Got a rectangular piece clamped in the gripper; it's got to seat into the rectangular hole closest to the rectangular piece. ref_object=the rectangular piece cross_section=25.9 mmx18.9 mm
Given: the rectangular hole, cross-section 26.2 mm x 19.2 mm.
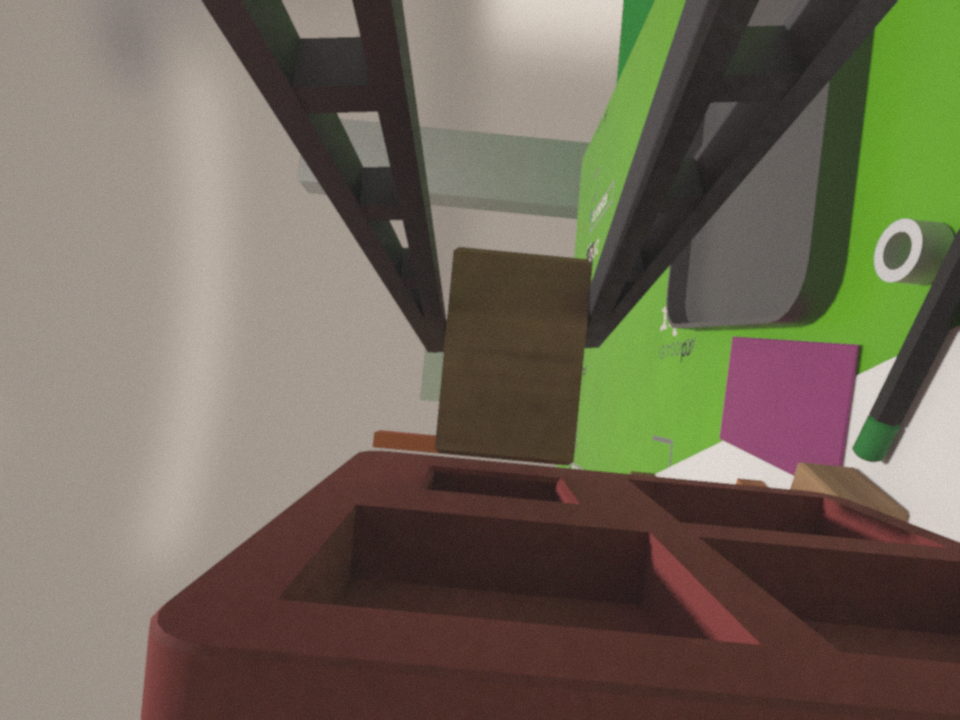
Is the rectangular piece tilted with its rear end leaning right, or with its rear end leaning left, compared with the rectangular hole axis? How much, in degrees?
0.0 deg
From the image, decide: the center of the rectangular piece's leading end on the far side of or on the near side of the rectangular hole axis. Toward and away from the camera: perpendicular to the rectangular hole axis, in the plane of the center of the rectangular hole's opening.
Far side
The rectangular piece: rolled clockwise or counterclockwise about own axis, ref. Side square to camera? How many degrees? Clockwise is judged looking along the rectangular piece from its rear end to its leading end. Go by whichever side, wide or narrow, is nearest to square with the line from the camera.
Counterclockwise, 3.4 deg
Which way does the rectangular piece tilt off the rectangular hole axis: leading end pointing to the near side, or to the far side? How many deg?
0.0 deg
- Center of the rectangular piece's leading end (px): [501, 452]
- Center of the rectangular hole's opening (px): [497, 482]
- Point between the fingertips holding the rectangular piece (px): [512, 339]
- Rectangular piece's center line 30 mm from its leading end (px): [515, 304]
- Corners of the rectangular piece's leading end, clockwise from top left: [445, 440], [554, 450], [567, 465], [439, 453]
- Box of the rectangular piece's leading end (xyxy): [439, 440, 567, 465]
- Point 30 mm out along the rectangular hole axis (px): [512, 328]
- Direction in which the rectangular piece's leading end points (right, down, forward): [-0.10, 1.00, 0.00]
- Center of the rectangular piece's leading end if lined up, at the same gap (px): [500, 455]
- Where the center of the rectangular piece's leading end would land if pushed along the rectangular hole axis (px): [499, 478]
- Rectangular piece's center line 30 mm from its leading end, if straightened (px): [515, 304]
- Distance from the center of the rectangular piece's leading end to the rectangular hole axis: 4.5 mm
